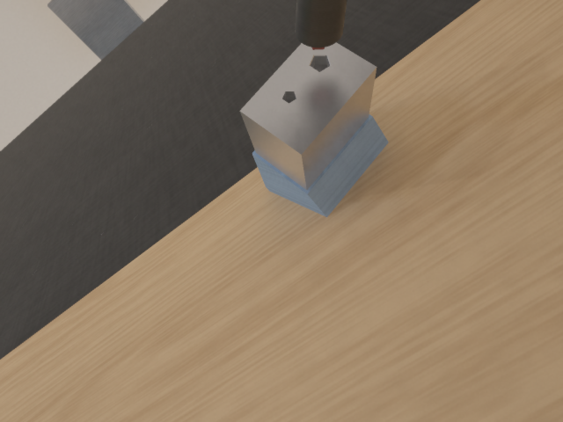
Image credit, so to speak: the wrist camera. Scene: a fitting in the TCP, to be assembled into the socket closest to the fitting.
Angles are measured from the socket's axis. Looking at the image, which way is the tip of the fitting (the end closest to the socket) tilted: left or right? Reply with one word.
left

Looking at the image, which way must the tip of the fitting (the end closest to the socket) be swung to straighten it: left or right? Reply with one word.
right

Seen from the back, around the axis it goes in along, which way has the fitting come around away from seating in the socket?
Clockwise

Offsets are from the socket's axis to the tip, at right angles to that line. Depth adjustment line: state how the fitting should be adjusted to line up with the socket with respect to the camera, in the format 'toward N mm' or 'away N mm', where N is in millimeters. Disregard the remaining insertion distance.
away 3 mm

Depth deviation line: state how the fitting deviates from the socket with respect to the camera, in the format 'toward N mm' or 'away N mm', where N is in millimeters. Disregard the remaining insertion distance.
toward 3 mm

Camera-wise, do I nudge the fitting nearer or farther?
farther

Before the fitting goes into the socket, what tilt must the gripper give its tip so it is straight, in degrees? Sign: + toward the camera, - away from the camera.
-7°
